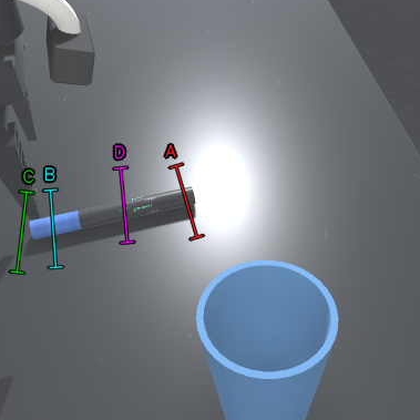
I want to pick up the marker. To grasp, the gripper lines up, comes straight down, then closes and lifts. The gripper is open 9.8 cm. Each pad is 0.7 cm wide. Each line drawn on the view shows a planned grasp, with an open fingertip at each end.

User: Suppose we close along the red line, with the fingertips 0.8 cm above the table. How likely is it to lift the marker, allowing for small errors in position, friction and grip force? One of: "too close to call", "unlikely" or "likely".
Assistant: likely
